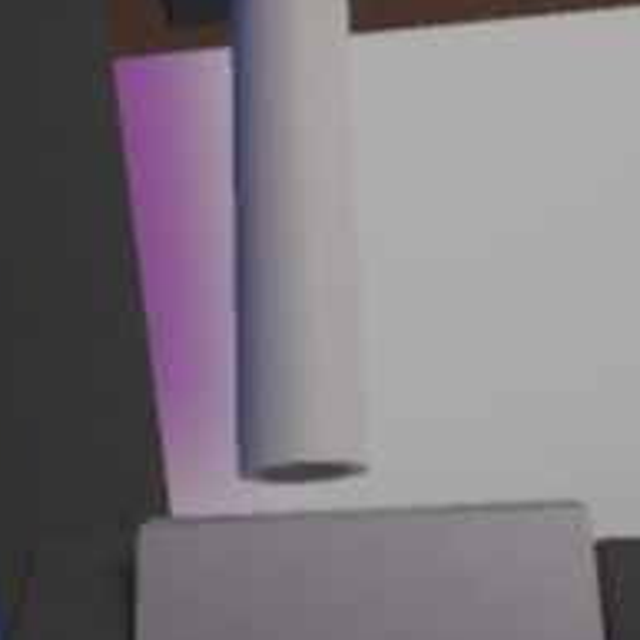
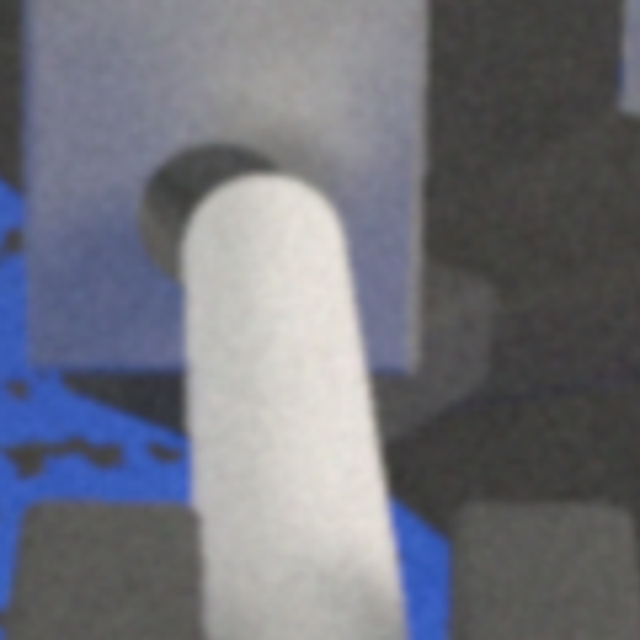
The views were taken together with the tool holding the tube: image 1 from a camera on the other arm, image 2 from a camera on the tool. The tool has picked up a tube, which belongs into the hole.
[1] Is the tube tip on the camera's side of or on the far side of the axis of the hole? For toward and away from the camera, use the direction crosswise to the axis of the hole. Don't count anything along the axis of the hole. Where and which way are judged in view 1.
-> camera's side
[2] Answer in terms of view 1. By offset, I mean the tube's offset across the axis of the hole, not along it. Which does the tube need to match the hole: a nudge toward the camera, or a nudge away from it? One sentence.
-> It needs a nudge away from the camera.
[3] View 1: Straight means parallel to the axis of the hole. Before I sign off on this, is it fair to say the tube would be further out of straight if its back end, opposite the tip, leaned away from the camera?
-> No
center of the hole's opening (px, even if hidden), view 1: (304, 542)
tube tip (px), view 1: (303, 472)
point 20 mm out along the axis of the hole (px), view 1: (298, 268)
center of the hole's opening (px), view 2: (217, 218)
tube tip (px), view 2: (263, 249)
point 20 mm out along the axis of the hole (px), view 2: (212, 382)
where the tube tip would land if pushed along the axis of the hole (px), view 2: (263, 218)
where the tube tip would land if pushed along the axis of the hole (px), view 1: (305, 535)
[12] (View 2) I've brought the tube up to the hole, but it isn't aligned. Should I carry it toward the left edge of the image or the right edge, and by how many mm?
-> The left edge, 2.8 mm
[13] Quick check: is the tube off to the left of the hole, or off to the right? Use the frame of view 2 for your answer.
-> It's off to the right.
